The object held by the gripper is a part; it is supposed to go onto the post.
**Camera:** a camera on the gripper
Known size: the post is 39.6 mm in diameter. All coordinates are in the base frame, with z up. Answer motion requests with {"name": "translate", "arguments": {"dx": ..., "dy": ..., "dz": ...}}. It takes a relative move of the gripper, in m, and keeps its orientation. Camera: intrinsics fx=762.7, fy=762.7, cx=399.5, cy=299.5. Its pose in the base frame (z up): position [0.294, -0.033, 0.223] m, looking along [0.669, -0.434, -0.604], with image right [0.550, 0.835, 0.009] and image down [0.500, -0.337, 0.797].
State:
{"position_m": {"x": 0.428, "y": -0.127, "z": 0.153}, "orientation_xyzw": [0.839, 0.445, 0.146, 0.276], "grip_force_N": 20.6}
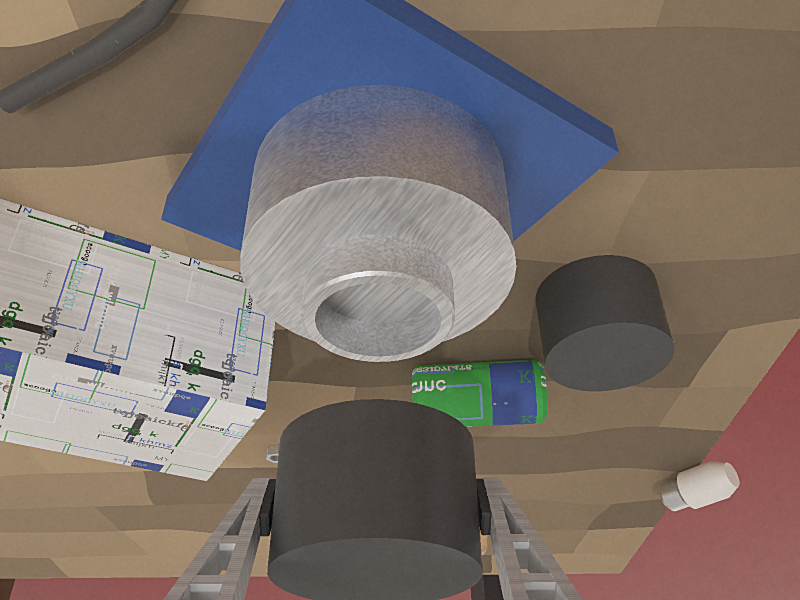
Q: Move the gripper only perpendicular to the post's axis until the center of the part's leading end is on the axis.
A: {"name": "translate", "arguments": {"dx": 0.000, "dy": 0.000, "dz": 0.000}}

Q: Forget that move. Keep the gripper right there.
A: {"name": "translate", "arguments": {"dx": 0.000, "dy": 0.000, "dz": 0.000}}
